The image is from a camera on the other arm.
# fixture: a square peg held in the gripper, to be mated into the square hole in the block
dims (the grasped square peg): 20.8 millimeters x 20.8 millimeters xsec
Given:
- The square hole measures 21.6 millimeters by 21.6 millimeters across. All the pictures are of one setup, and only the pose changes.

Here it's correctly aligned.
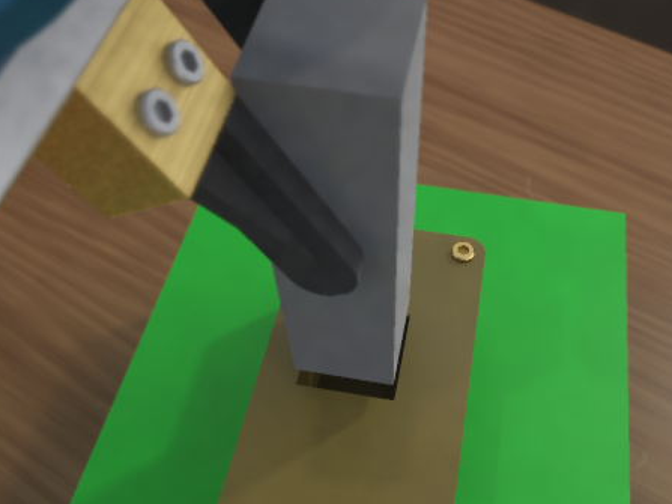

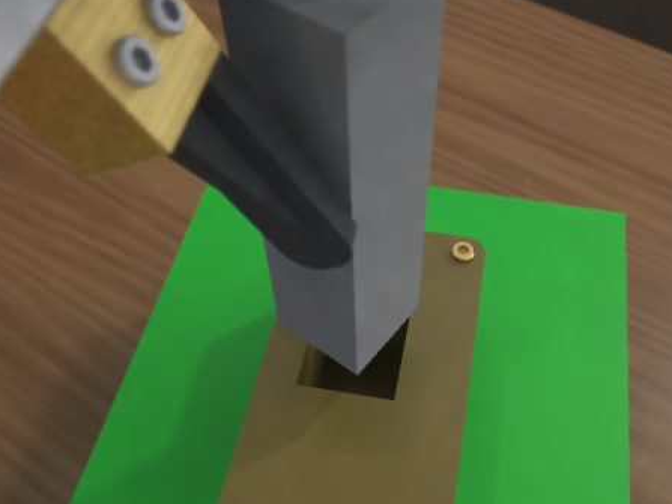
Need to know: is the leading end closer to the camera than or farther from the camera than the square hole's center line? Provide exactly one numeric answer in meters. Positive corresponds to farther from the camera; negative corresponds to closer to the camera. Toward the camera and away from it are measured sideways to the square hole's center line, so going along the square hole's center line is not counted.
0.0016

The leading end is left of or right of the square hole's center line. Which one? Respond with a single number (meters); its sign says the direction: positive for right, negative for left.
-0.0007

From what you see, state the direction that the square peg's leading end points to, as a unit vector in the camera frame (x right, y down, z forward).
[-0.03, 0.61, 0.79]

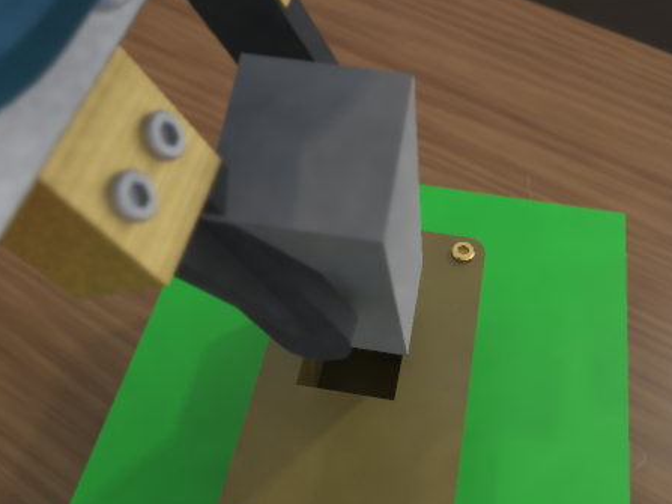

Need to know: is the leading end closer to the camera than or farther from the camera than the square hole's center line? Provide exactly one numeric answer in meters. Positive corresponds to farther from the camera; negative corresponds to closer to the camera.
0.0064

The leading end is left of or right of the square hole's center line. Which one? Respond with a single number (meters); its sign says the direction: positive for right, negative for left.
0.0034

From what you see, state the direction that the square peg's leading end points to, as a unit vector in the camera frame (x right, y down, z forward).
[0.04, 0.27, 0.96]

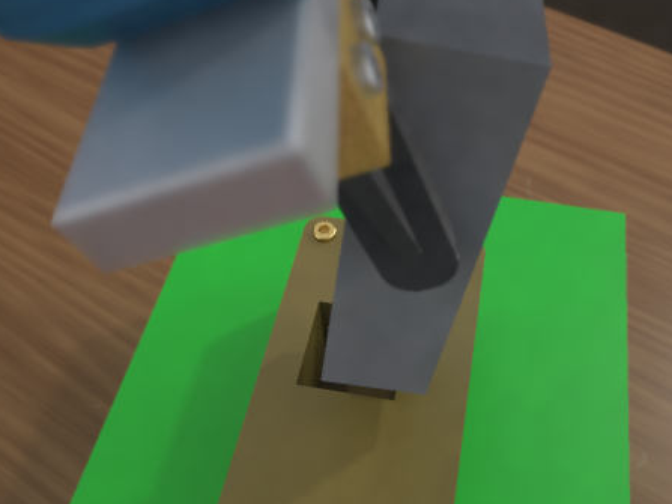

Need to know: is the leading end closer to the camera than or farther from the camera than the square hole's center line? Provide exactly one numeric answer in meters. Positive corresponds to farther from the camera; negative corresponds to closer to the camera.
-0.0054

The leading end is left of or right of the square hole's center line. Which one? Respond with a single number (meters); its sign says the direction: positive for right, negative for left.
0.0049

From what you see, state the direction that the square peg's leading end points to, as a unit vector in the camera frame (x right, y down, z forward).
[-0.16, 0.62, 0.77]

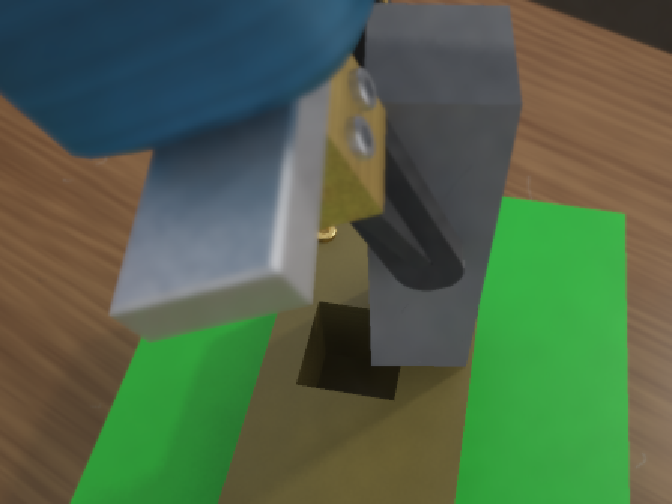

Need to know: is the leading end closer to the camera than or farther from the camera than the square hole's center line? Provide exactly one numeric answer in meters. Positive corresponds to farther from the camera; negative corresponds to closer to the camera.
0.0063

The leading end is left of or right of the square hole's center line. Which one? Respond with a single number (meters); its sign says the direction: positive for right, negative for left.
0.0142

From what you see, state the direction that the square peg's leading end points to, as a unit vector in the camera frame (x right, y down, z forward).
[-0.02, 0.55, 0.83]

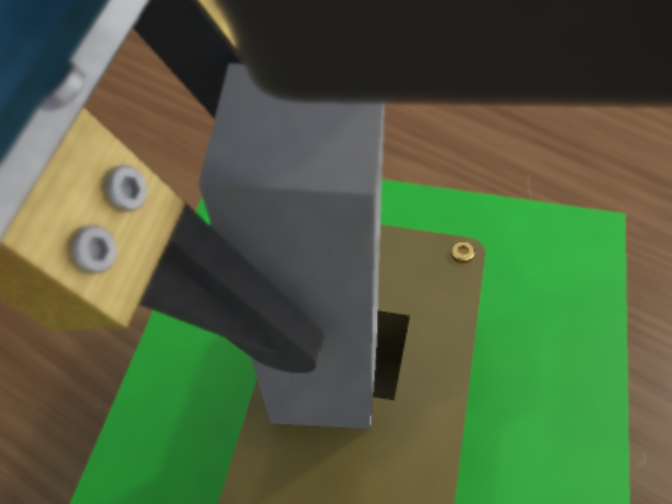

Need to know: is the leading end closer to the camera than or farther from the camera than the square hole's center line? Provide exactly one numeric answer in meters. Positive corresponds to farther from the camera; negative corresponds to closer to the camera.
-0.0072

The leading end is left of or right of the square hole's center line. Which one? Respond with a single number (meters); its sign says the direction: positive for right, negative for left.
-0.0071

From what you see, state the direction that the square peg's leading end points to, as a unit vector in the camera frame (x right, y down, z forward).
[-0.04, 0.54, 0.84]

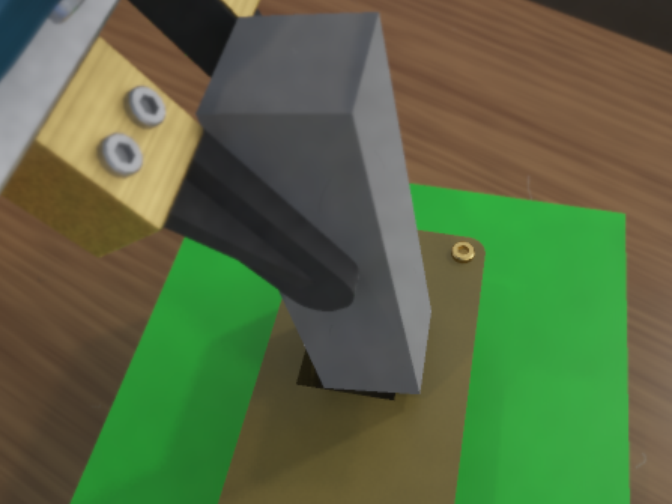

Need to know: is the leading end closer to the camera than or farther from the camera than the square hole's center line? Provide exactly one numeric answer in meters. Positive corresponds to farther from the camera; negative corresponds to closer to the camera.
-0.0013

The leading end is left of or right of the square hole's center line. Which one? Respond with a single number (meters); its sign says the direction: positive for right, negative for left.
0.0054

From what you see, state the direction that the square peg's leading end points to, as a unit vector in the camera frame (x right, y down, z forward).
[0.13, 0.59, 0.80]

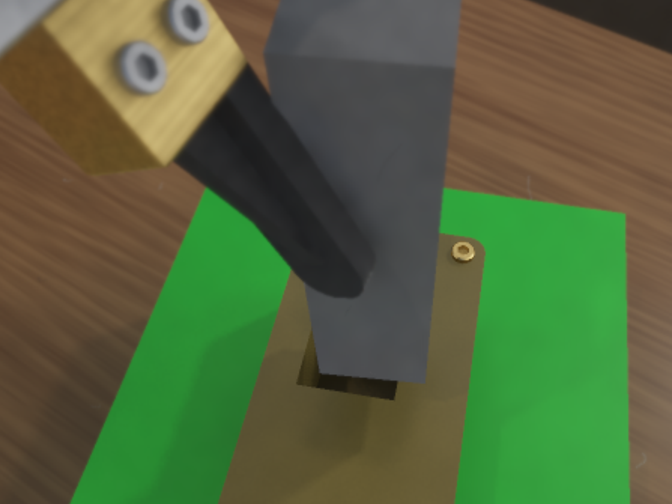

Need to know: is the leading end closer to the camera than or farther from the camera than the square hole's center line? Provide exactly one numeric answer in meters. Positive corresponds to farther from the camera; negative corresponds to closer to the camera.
-0.0040

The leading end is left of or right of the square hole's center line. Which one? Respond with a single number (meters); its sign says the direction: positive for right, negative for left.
0.0052

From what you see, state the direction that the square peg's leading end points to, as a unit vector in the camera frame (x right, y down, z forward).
[-0.01, 0.57, 0.82]
